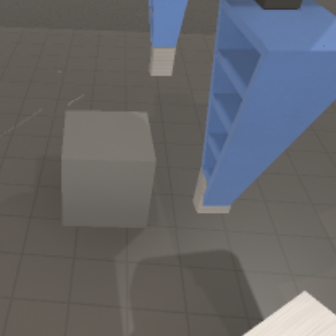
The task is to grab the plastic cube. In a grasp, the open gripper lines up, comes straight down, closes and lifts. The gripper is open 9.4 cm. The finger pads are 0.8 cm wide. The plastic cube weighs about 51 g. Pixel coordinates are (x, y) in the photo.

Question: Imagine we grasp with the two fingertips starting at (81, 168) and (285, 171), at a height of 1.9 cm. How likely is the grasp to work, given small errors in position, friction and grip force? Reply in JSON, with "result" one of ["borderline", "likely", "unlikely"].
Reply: {"result": "unlikely"}
